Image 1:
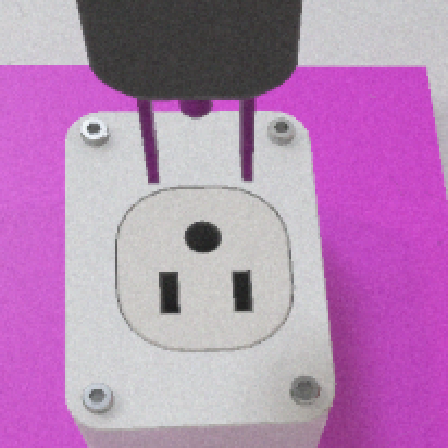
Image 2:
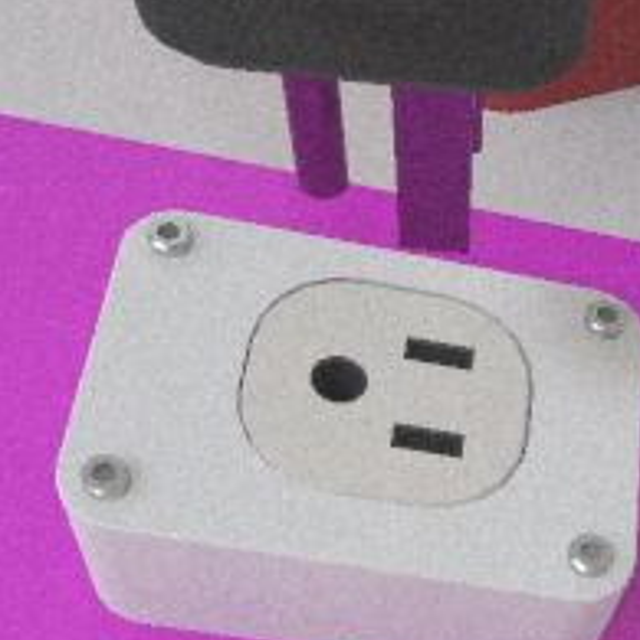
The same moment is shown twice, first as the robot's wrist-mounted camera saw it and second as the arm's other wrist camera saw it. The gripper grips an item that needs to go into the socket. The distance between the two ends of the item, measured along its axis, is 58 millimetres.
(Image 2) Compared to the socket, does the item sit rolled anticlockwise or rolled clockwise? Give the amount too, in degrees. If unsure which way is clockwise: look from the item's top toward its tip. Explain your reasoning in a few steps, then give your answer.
Across its tip, its midline runs from [298, 182] to [474, 200]
Matched to the socket, that would run from [298, 181] to [474, 200]
So it's rolled about 1° anticlockwise
Final answer: anticlockwise, 1 degree
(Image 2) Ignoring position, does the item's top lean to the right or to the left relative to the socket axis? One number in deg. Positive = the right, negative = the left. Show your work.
Tip at [387, 191]
10 mm back along its center line: [380, 91]
If it were straight, that would be at [393, 93]
The difference has a component of 13.2 px to the left
At about 12.05 px/mm, that's 13.2 / 12.05 = 1.1 mm
Its top leans asin(1.1 / 10) = 6° that way, so its tip points to the right
Final answer: -6
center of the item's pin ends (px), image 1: [198, 139]
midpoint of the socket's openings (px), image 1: [204, 266]
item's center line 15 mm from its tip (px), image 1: [192, 34]
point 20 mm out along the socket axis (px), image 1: [200, 186]
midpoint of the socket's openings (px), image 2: [390, 388]
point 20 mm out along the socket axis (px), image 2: [401, 254]
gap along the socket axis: 27.1 mm
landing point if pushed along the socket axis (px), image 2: [374, 386]
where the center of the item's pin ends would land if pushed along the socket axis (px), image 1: [203, 257]
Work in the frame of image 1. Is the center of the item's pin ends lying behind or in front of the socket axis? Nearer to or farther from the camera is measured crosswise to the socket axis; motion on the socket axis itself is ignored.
behind
